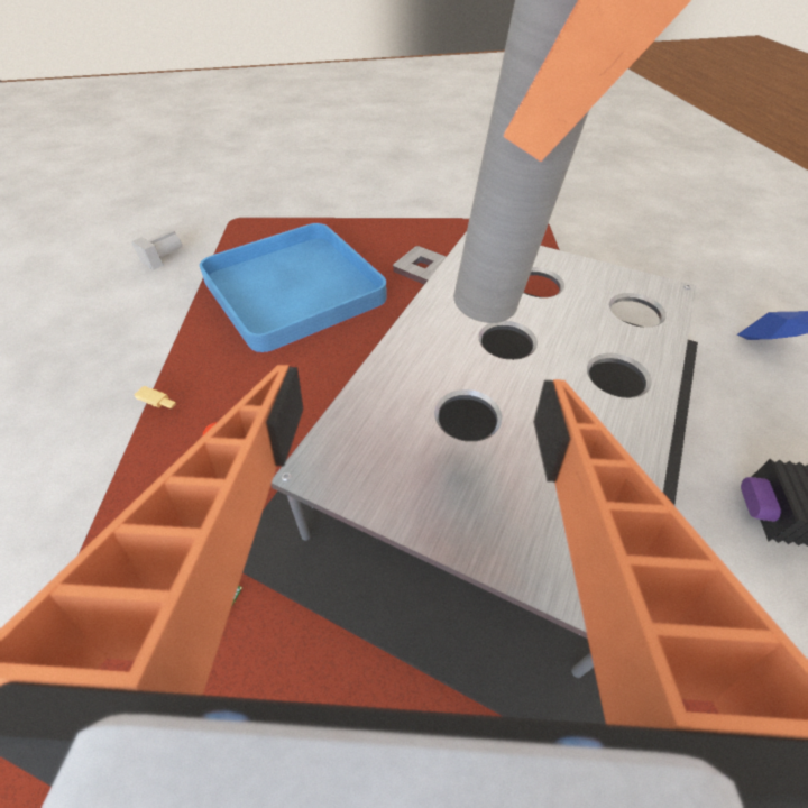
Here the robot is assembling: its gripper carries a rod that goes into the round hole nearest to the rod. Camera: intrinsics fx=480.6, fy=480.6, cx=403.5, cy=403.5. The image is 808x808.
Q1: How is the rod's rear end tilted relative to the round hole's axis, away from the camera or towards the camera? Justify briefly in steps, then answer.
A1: Lower end at x=485, y=299
50 mm back along its center line: x=516, y=192
If it were straight, that would be at x=505, y=185
The difference has a component of 5.2 px towards the camera
At about 1.3 px/mm, that's 5.2 / 1.3 = 4.0 mm
Its rear end leans asin(4.0 / 50) = 5° that way, so its lower end points away from the camera
=> towards

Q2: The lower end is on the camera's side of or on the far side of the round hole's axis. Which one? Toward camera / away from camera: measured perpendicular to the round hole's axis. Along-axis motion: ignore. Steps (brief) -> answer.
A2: Lower end at x=485, y=299, round hole at x=468, y=414
Gap along the axis ≈ 63.8 mm
Pushed straight in, it lands at x=469, y=396
Its miss has a component of 17.9 px away from the camera
Scale that way ≈ 1.43 px/mm
Offset = 17.9 / 1.43 = 12.5 mm
=> far side

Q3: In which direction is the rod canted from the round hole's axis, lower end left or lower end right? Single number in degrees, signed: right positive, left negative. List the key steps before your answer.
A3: Lower end at x=485, y=299
50 mm back along its center line: x=516, y=192
If it were straight, that would be at x=505, y=185
The difference has a component of 12.1 px right
At about 2.86 px/mm, that's 12.1 / 2.86 = 4.2 mm
Its rear end leans asin(4.2 / 50) = 5° that way, so its lower end points left
=> -5
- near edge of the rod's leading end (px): x=481, y=322
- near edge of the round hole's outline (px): x=464, y=437
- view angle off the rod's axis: 49°
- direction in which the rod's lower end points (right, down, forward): [-0.07, 0.57, 0.82]
